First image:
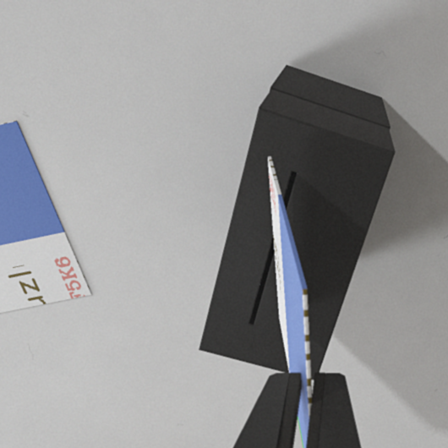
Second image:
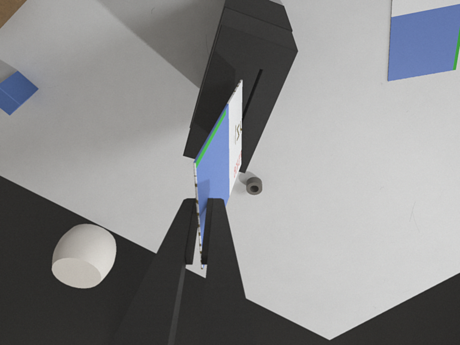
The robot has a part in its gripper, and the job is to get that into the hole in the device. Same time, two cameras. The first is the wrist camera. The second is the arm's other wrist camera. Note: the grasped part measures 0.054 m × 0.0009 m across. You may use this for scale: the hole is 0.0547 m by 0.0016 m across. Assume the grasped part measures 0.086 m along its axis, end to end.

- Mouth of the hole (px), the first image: (271, 252)
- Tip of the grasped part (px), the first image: (275, 242)
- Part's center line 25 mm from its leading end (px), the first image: (282, 277)
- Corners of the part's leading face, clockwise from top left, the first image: (268, 161), (271, 161), (281, 313), (279, 314)
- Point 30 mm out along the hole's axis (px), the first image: (260, 291)
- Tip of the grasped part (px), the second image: (240, 124)
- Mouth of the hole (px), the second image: (244, 112)
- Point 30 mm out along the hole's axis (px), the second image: (244, 139)
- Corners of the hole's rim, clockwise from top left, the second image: (259, 70), (262, 71), (232, 149), (229, 148)
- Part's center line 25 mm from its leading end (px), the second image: (231, 145)
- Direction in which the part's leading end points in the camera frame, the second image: [0.20, -0.54, 0.81]
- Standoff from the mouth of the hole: 5.1 mm
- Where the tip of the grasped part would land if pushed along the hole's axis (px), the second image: (241, 120)
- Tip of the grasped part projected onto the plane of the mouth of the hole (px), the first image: (276, 236)
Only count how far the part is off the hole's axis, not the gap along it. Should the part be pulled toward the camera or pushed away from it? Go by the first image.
pushed
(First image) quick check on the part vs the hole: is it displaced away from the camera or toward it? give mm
toward the camera, 5.7 mm
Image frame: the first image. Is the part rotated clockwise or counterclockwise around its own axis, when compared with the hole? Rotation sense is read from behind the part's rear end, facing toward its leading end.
Counterclockwise
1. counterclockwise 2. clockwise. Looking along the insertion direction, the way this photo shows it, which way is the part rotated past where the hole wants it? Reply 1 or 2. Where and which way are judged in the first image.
1
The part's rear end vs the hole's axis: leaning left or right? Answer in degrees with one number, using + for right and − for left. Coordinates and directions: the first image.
10
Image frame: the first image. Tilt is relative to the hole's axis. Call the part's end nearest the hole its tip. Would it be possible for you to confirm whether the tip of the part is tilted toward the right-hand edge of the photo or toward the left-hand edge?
It is tilted toward the left-hand edge.
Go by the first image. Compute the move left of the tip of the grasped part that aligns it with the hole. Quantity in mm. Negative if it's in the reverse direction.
0.3
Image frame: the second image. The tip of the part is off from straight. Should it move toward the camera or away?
toward
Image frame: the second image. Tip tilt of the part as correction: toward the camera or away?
As correction, the tip should be tilted 3° toward the camera.
